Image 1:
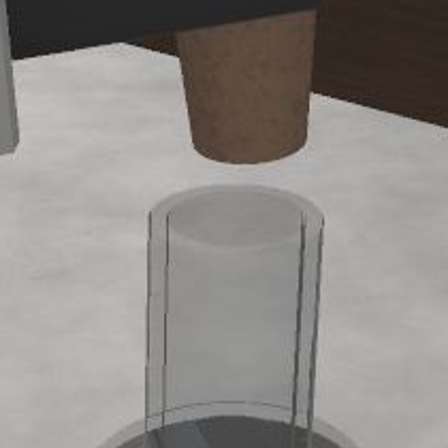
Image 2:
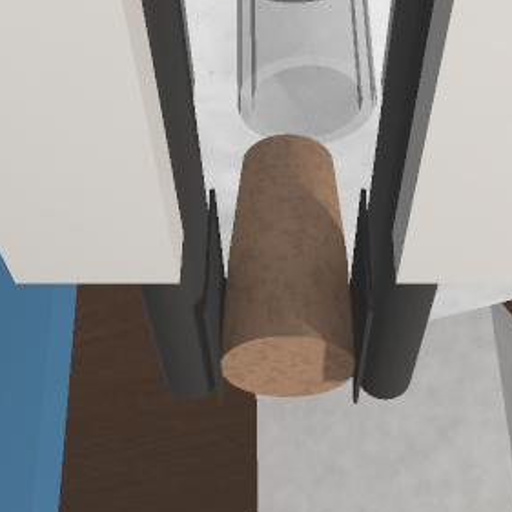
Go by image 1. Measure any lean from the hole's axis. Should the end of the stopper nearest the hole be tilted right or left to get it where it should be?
left

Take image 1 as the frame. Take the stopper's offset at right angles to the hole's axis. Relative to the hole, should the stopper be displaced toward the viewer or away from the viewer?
Away from the viewer

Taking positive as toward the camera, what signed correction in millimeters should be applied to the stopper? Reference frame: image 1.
-3.9 mm

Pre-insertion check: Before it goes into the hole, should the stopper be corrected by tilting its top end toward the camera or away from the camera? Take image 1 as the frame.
Its top end should be tilted 4° away from the camera.

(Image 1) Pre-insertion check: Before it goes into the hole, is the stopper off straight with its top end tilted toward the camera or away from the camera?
Its top end is tilted 4° toward the camera.

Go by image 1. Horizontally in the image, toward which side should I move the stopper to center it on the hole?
The left.

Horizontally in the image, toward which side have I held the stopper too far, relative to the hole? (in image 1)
The right.

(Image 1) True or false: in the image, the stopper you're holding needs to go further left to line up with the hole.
True
